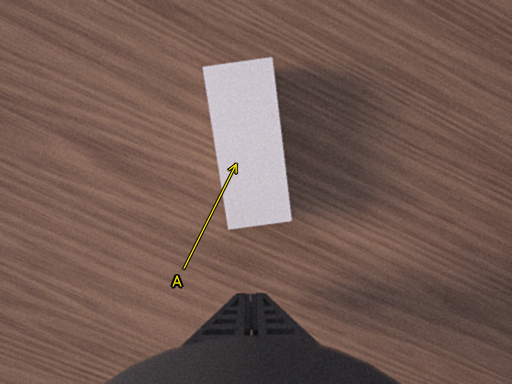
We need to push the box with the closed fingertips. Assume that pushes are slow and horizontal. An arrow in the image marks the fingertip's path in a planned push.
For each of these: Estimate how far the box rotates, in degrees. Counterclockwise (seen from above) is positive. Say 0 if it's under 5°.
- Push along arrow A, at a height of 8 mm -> 19
